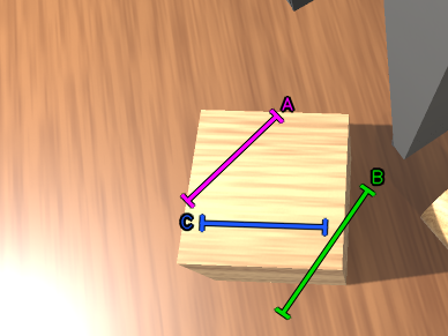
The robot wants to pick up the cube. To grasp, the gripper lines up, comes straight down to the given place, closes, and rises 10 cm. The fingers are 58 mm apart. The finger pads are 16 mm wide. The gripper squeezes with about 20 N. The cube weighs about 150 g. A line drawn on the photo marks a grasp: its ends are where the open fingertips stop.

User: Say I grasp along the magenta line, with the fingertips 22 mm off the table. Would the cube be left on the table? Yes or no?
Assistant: Yes
